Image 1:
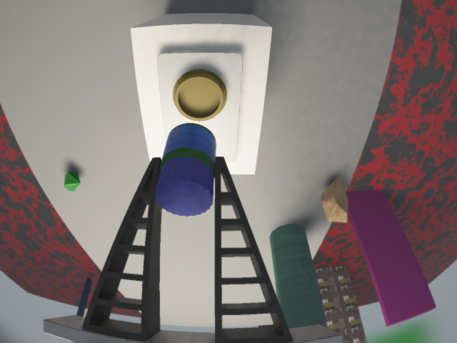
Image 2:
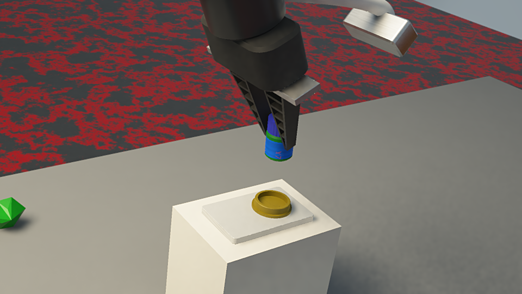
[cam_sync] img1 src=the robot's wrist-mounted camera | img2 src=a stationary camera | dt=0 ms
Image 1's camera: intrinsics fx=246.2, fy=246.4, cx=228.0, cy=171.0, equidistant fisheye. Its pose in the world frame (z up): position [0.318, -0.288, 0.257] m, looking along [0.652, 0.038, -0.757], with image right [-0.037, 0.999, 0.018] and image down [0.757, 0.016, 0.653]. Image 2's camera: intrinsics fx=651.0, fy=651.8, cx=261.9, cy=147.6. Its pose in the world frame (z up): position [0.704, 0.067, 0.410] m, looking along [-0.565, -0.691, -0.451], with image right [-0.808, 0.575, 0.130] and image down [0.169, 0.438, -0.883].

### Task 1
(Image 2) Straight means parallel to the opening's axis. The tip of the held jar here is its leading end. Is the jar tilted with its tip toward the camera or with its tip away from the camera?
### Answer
It's tilted 3.2° with its tip away from the camera.
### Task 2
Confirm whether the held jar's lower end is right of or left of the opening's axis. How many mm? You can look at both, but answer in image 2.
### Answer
1 mm left
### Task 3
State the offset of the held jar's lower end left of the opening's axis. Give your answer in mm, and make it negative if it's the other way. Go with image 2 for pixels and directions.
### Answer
1
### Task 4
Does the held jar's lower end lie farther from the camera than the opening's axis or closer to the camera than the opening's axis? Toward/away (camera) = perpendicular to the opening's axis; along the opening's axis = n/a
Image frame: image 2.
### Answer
Closer
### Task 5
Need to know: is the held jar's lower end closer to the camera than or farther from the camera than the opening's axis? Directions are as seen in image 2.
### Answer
Closer
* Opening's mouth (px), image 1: (198, 99)
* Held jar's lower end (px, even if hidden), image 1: (191, 140)
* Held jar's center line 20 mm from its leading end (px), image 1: (187, 170)
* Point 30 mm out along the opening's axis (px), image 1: (194, 123)
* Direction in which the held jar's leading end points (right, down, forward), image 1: [-0.02, -0.71, 0.70]
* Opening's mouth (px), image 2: (272, 199)
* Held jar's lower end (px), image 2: (278, 155)
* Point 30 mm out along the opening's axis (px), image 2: (277, 169)
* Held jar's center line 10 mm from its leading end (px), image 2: (279, 145)
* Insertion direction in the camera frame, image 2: [-0.13, 0.88, 0.45]
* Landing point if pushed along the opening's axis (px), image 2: (271, 199)
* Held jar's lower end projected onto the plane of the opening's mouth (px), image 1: (199, 102)
